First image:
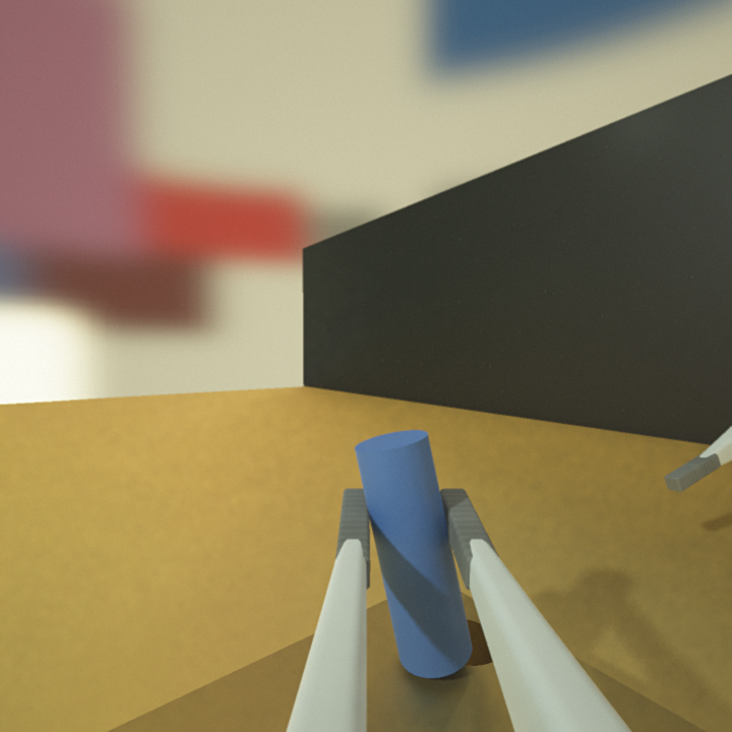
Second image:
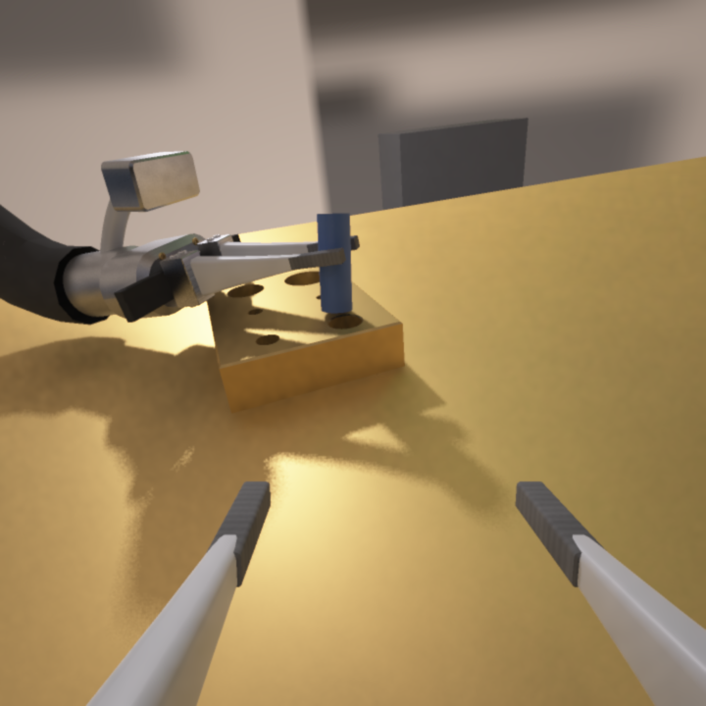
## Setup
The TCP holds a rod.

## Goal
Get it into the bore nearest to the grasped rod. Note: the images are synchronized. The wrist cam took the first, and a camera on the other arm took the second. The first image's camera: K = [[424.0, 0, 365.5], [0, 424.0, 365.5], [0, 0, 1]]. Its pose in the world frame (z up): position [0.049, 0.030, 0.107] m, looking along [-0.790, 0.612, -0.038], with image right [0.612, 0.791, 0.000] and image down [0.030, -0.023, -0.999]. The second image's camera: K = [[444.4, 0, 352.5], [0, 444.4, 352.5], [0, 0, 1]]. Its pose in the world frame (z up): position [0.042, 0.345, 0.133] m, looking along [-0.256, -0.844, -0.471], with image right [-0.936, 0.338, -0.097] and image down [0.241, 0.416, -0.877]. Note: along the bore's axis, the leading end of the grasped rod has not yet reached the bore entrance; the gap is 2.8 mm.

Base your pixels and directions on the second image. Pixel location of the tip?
[336, 309]
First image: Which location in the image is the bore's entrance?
[464, 637]
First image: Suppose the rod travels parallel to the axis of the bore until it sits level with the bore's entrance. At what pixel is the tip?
[435, 659]
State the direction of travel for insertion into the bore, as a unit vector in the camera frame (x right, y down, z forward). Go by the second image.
[0.10, 0.88, 0.47]
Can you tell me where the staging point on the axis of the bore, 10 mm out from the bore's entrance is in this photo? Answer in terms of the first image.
[464, 601]
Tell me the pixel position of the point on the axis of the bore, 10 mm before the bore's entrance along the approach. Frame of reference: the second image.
[343, 305]
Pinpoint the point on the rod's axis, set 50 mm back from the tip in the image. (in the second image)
[333, 222]
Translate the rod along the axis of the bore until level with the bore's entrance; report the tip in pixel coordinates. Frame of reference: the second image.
[337, 314]
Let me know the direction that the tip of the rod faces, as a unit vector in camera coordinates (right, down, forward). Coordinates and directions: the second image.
[0.02, 0.96, 0.29]
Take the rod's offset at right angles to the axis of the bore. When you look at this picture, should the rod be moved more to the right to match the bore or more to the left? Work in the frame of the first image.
right
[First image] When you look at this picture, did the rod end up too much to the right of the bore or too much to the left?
left
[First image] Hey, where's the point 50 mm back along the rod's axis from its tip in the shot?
[394, 458]
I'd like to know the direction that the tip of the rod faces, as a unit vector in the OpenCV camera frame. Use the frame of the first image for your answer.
[0.21, 0.98, 0.03]
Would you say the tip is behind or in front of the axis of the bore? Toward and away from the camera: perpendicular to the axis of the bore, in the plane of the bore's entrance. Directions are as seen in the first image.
In front
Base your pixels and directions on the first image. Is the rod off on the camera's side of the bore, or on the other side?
the camera's side
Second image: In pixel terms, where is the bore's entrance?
[345, 321]
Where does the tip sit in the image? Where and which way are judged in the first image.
[435, 649]
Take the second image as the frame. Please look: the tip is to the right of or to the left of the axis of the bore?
Left
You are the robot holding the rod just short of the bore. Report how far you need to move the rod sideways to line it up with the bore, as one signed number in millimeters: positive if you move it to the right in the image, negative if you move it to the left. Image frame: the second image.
+4.1 mm
